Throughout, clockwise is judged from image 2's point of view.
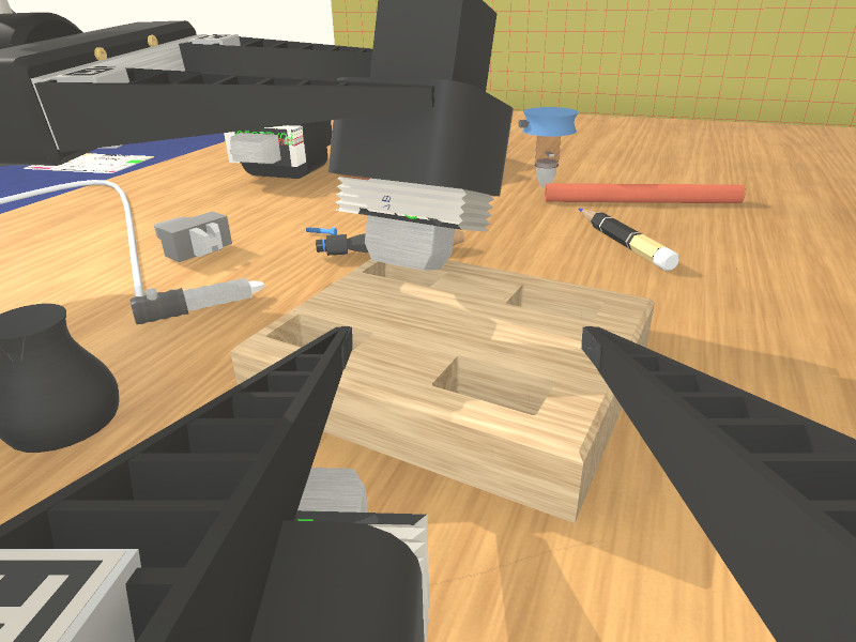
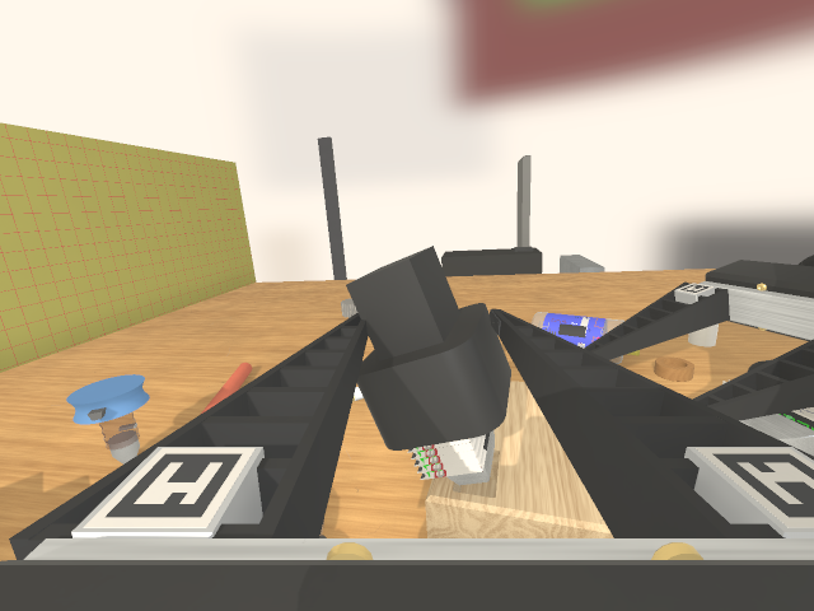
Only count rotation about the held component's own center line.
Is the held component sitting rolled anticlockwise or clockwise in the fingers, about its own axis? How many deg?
20 degrees clockwise
